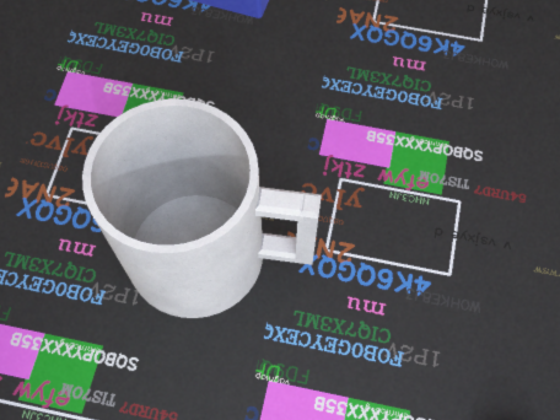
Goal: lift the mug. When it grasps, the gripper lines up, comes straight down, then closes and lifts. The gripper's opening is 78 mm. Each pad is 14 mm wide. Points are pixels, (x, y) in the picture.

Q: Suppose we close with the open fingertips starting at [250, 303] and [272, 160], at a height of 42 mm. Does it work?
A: Yes.
